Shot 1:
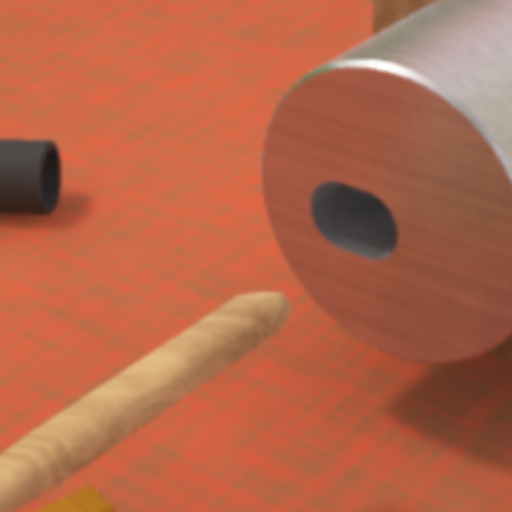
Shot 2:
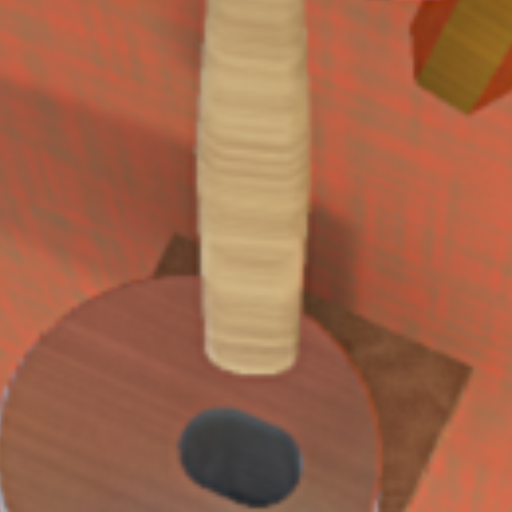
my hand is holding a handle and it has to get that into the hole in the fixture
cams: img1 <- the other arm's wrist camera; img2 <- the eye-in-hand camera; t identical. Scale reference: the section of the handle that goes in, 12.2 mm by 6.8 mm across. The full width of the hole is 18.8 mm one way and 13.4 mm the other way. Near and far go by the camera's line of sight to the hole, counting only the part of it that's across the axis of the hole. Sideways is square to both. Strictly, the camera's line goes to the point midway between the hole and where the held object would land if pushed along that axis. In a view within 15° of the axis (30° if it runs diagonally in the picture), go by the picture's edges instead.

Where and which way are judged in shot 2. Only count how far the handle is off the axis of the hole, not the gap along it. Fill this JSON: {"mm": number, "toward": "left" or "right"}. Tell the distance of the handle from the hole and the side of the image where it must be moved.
{"mm": 3.0, "toward": "left"}
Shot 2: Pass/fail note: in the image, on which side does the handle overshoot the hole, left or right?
Right
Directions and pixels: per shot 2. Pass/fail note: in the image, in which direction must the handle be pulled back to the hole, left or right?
Left
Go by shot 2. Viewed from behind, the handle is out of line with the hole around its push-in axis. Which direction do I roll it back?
Clockwise
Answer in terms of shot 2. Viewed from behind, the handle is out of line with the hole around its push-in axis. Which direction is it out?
Counterclockwise
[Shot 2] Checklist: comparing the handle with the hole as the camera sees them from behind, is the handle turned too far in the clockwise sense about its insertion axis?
No
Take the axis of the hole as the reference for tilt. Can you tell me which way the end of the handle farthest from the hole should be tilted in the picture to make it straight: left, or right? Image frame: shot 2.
Left
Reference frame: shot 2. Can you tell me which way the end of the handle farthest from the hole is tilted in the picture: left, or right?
Right
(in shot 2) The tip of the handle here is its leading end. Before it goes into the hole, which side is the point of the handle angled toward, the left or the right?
It's angled toward the left.
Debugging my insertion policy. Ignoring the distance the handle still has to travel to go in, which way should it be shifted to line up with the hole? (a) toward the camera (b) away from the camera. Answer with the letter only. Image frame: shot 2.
a
